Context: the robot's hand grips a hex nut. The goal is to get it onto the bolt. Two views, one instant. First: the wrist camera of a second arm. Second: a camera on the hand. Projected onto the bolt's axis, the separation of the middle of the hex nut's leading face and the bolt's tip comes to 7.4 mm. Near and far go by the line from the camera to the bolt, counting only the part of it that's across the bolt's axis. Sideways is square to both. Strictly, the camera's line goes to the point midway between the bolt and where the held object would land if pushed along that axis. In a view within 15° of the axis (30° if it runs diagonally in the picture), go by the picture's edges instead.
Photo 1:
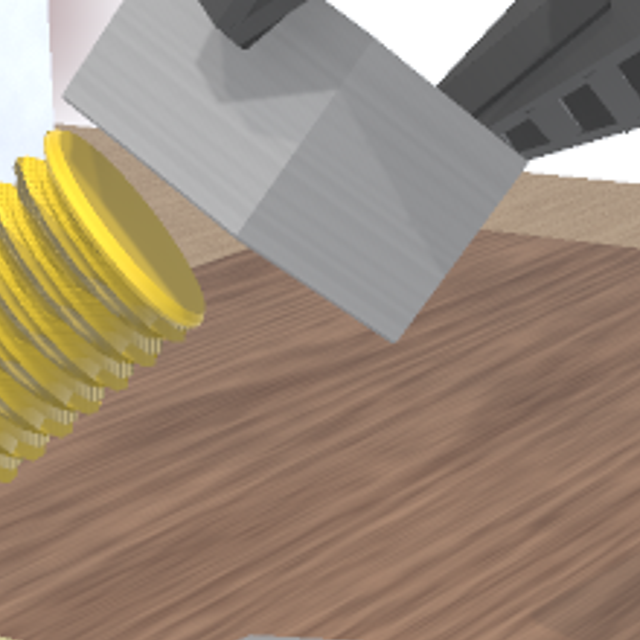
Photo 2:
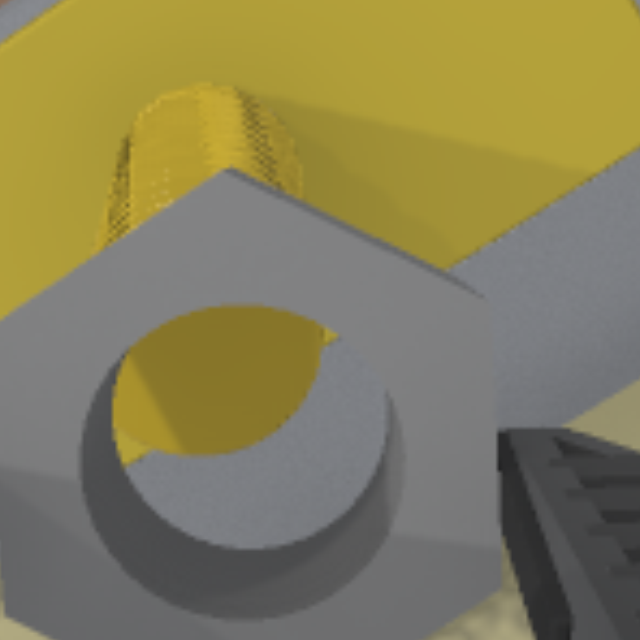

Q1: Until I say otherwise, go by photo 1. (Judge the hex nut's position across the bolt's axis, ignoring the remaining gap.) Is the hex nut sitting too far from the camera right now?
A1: Yes
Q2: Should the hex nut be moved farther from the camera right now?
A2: No
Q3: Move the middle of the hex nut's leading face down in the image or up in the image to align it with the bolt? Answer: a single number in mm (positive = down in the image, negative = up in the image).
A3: -4.9
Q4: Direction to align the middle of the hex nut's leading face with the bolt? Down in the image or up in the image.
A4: Up
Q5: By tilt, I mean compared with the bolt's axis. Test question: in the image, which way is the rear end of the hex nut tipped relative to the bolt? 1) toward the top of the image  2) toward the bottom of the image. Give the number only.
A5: 1
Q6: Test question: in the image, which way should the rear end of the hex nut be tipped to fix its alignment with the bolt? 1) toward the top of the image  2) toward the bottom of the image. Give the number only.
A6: 2
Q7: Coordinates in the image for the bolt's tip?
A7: (133,222)
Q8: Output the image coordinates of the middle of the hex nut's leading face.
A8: (227,211)
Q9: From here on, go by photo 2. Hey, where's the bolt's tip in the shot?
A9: (196,351)
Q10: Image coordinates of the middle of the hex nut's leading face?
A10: (249,416)
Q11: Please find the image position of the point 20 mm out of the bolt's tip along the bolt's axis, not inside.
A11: (189,455)
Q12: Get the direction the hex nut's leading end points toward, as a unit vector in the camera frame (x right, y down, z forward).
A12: [0.03, -0.04, 1.00]
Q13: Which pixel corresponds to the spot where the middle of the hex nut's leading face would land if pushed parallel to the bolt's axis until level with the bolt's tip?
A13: (249,380)
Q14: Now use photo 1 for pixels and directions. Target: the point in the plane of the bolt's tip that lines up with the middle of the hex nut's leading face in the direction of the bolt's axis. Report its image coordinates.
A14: (170,259)
